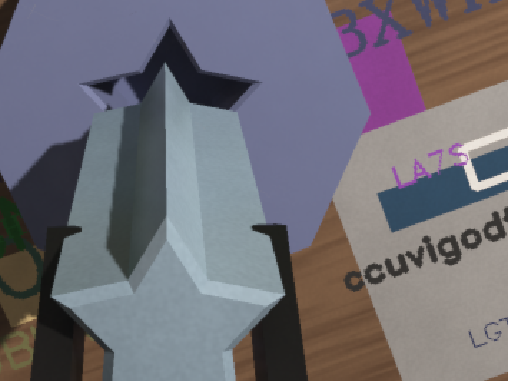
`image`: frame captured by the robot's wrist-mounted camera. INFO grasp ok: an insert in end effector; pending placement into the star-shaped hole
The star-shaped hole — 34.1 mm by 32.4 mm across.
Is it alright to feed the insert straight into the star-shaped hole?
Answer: Yes. It's lined up and straight, so slide it straight in.
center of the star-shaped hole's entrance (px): (170, 112)
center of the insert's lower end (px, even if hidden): (165, 133)
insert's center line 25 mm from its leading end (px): (166, 182)
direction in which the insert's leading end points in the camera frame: [0.01, -0.17, 0.99]
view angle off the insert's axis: 19°
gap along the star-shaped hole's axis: 13.2 mm
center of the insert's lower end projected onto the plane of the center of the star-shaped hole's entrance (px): (165, 112)
